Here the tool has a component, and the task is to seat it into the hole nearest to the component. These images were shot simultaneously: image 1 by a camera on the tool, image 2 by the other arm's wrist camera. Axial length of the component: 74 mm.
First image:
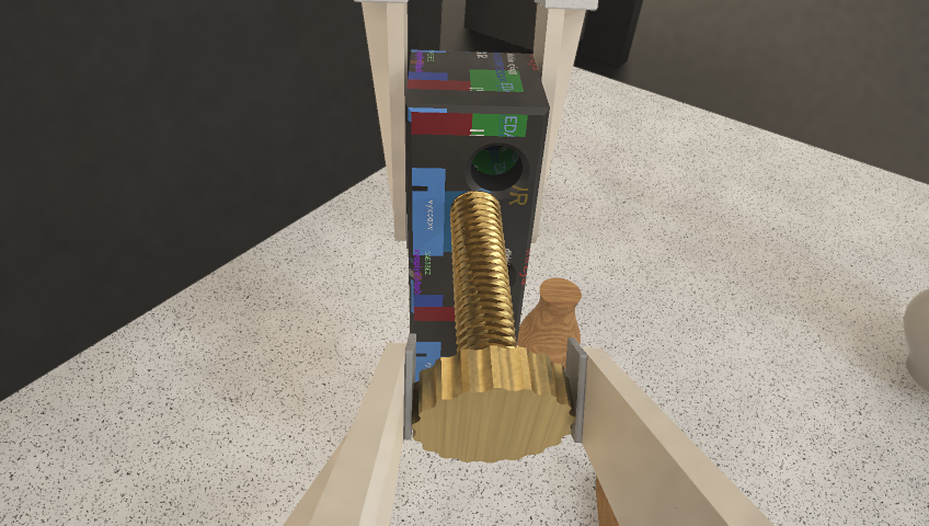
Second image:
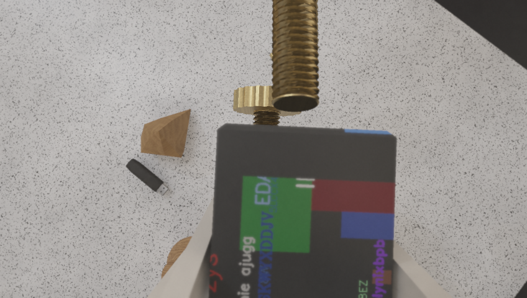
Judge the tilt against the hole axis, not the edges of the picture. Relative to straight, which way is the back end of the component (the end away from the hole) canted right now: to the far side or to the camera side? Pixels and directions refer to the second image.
Far side
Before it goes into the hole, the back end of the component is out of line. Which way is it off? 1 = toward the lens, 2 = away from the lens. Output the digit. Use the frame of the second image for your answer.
2
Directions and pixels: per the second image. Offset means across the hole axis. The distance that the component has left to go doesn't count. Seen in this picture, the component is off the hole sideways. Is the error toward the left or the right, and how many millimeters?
Toward the right, 7 mm
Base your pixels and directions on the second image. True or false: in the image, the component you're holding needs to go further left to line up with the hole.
True
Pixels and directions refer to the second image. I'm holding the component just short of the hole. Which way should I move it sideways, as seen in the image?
Left.
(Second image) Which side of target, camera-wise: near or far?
Far.
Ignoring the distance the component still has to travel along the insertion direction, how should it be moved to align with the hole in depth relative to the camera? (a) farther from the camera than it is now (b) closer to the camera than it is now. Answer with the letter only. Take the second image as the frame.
b
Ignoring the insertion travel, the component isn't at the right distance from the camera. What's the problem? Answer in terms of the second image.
It's too far from the camera.
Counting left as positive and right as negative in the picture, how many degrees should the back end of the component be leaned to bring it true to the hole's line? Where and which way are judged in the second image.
-2°
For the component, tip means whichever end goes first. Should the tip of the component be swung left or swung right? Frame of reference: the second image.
It should be swung left.
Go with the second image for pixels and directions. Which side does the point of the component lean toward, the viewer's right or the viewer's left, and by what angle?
The viewer's right, 2°
